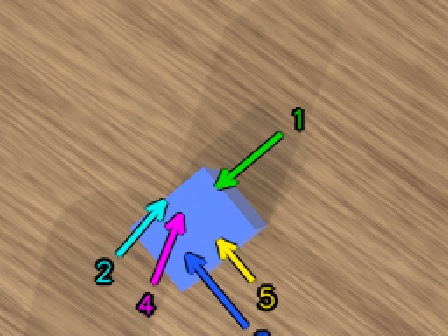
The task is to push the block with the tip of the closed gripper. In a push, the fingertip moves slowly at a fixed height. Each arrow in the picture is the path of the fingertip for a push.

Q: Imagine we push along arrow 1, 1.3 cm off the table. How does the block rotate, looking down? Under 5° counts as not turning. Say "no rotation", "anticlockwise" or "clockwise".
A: anticlockwise
